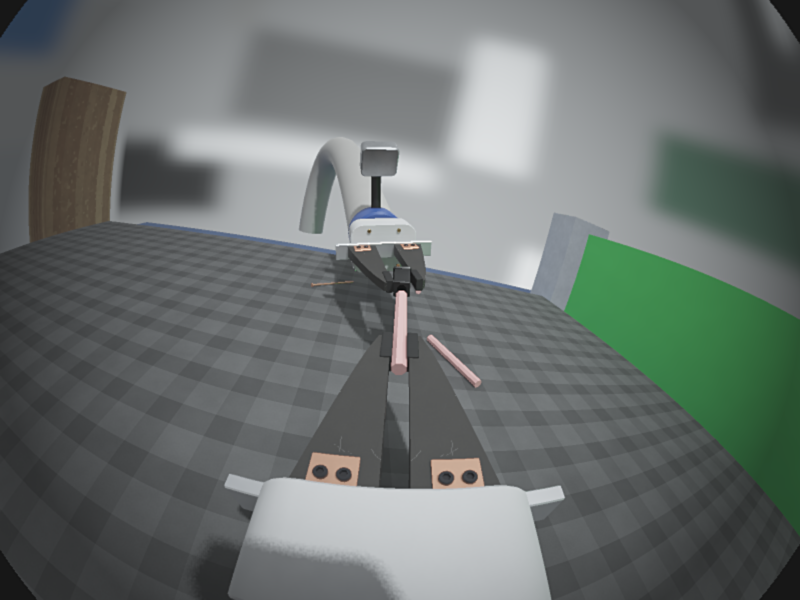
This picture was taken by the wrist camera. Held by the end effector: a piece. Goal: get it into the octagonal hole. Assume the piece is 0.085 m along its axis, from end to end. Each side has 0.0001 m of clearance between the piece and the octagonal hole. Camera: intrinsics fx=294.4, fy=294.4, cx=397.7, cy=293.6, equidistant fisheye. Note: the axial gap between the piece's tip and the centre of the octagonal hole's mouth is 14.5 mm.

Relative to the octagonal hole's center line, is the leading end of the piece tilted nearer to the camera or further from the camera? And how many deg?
0°
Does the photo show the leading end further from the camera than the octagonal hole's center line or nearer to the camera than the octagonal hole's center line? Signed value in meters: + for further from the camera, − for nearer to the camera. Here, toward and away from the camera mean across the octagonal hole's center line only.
-0.002
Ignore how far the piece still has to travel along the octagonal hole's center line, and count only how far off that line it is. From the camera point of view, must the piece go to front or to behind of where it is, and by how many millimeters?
To behind, 2 mm
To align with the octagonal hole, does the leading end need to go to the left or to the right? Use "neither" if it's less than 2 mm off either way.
neither
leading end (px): x=401, y=295
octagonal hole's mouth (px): x=401, y=289
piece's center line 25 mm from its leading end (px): x=400, y=311
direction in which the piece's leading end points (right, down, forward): [0.02, -0.43, 0.90]
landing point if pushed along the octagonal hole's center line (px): x=401, y=287
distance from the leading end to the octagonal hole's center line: 0.002 m
